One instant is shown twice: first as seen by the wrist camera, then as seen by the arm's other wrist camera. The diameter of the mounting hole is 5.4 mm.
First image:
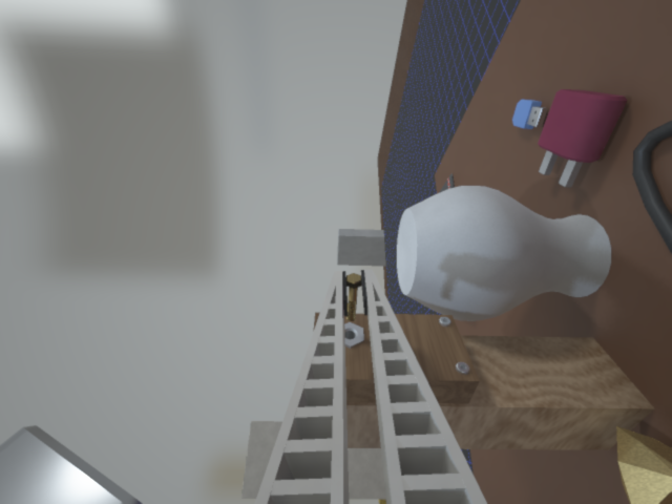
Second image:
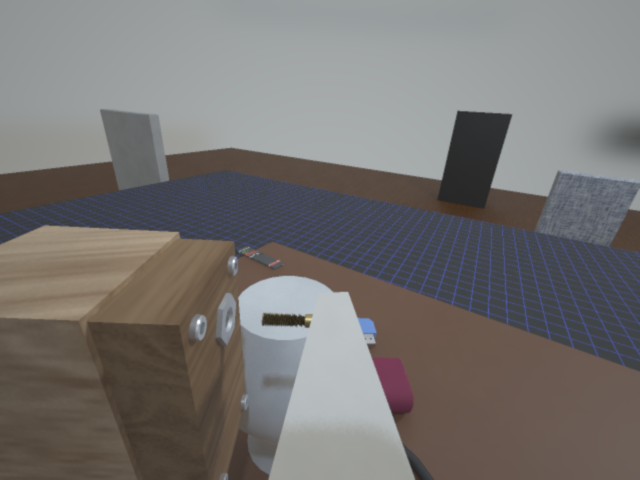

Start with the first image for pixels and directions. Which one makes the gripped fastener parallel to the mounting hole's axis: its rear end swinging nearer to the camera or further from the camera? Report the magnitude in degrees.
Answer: 0°

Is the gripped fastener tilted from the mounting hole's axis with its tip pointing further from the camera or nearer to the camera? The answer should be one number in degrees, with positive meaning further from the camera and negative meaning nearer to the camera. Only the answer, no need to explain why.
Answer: 0

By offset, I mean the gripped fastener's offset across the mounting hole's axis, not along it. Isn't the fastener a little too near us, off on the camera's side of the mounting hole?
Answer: No

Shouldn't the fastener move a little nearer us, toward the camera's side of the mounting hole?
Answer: Yes

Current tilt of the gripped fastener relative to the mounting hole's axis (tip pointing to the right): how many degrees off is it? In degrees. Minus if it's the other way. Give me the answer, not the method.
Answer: 0
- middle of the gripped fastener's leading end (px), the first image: [351, 318]
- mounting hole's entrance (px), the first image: [350, 333]
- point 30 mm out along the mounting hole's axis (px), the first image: [353, 284]
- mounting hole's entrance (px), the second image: [229, 319]
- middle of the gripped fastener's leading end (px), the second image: [262, 319]
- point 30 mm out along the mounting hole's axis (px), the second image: [334, 323]
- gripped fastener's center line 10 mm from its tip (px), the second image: [297, 320]
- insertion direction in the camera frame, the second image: [-1.00, -0.05, -0.03]
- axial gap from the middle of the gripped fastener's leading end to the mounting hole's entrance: 9 mm
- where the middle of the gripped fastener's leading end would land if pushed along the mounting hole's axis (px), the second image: [229, 317]
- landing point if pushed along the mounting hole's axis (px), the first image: [350, 332]
